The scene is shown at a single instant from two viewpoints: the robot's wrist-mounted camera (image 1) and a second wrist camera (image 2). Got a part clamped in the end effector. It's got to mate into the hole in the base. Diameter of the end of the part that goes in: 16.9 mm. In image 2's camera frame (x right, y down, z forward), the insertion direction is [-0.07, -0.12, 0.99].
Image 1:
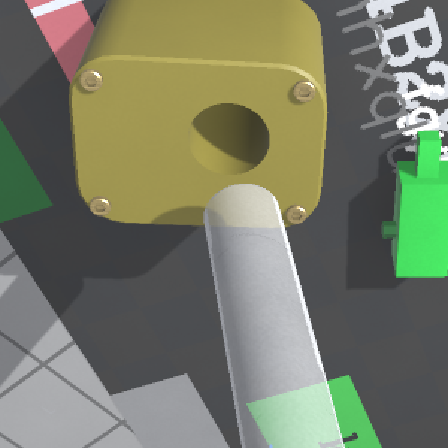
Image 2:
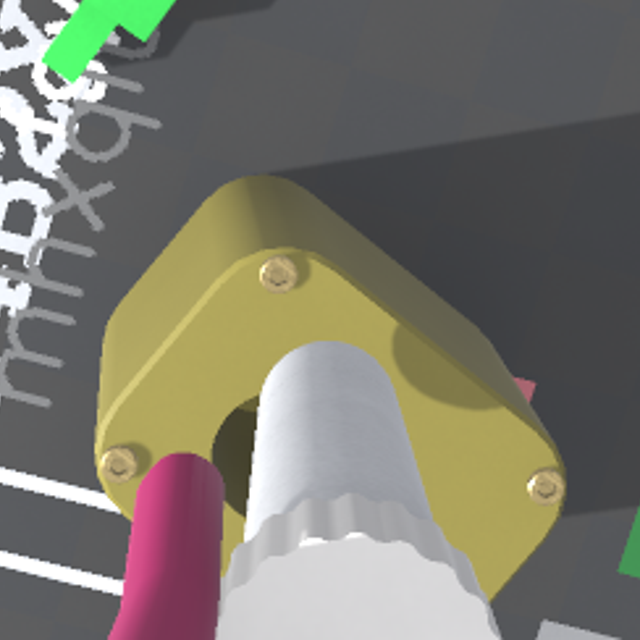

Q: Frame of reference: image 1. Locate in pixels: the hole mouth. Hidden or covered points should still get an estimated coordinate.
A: (229, 139)

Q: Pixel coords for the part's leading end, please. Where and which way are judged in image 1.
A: (241, 212)

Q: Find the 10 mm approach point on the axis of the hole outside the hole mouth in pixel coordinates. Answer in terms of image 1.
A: (226, 161)

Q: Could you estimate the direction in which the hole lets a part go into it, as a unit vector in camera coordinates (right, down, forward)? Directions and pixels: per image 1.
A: [-0.04, -0.56, 0.83]

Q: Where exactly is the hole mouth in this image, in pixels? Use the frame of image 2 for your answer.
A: (281, 458)

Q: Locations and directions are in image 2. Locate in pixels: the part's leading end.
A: (328, 408)

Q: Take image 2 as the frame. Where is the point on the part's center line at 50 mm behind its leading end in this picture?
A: (337, 518)

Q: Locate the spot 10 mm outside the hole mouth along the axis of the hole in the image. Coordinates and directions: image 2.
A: (287, 490)

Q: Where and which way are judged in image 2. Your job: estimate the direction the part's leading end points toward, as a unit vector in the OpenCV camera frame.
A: [0.02, 0.03, 1.00]

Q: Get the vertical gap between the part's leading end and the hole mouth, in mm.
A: 11.9 mm

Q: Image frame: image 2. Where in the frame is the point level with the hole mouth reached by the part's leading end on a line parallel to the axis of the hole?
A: (318, 375)

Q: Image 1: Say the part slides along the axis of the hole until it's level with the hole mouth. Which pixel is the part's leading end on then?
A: (243, 184)

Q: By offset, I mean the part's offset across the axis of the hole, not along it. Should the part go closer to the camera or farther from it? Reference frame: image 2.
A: Farther

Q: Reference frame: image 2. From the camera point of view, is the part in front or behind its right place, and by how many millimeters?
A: In front, 9.6 mm

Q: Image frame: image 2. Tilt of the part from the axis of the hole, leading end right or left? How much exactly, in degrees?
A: Right, 3°

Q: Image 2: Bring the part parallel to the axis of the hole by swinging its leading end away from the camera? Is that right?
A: No

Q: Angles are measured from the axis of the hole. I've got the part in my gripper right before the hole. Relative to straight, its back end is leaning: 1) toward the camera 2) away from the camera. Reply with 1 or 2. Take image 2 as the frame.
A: 1
